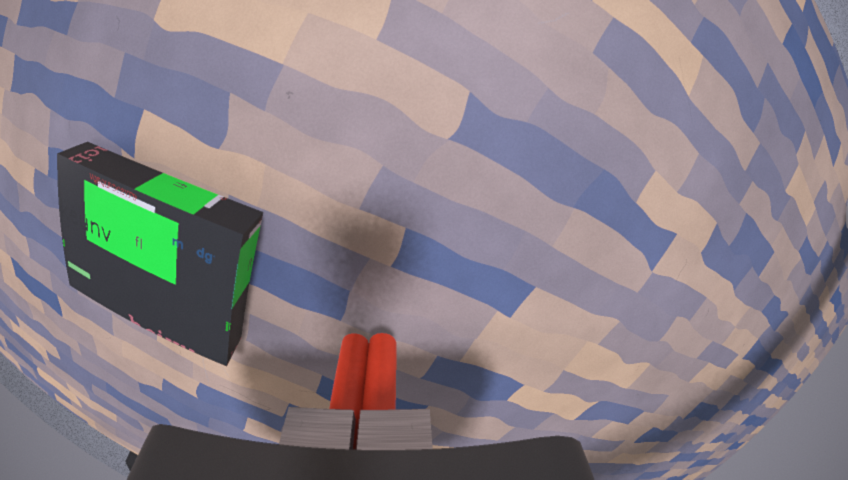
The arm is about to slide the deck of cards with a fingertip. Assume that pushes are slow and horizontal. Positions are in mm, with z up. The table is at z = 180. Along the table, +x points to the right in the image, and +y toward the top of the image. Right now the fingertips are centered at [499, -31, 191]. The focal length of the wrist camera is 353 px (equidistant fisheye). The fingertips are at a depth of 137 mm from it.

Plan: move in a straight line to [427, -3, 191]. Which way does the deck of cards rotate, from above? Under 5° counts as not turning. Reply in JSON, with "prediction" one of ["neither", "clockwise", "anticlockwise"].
{"prediction": "neither"}

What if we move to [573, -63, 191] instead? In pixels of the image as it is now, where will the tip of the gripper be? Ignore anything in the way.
[532, 382]
